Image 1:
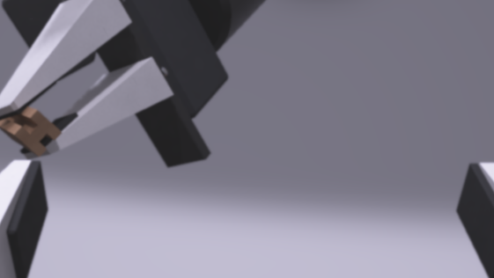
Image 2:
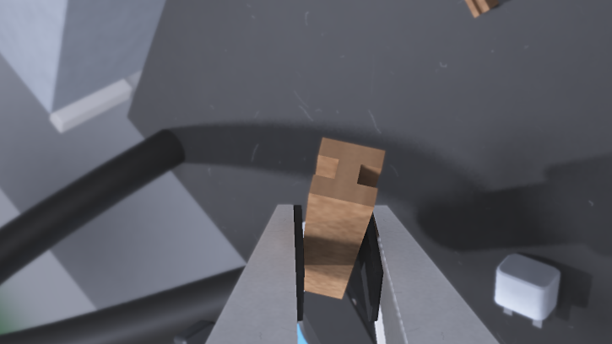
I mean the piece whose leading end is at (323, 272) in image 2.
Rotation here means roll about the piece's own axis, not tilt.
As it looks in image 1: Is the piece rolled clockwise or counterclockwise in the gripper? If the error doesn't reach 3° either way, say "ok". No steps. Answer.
counterclockwise
